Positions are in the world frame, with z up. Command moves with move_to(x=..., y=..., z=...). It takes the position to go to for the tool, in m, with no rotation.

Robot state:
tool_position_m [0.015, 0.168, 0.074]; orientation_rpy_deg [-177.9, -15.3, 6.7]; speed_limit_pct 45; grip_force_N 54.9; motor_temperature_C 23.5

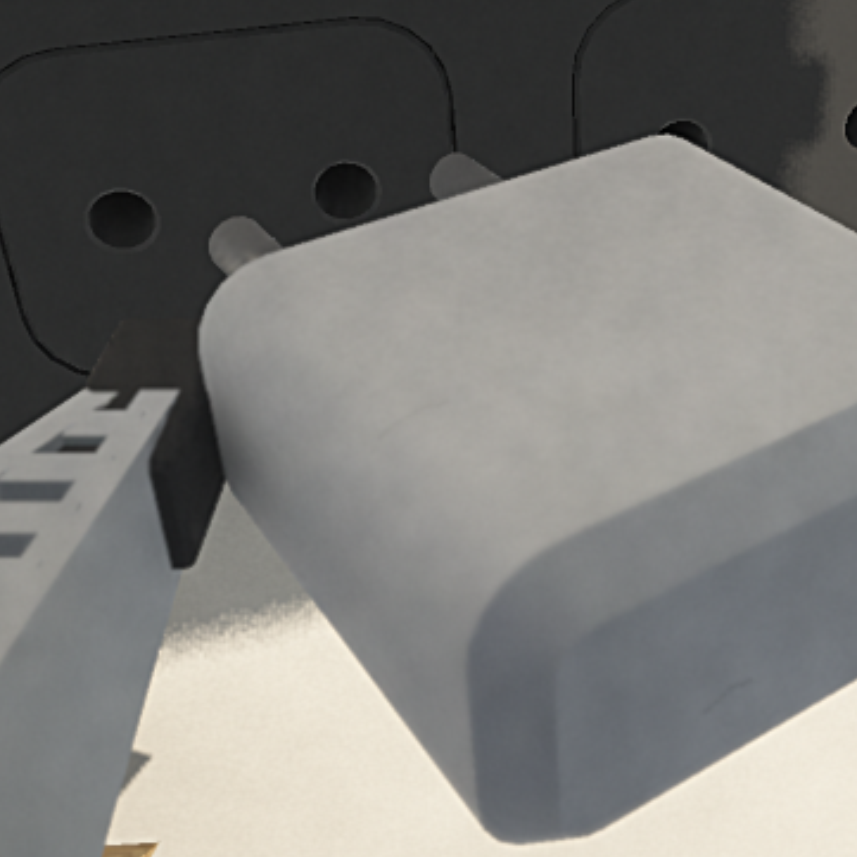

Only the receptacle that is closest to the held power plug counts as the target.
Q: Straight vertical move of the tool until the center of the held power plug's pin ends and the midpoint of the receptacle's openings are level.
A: move_to(x=0.015, y=0.168, z=0.064)

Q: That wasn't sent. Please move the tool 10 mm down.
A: move_to(x=0.015, y=0.168, z=0.064)
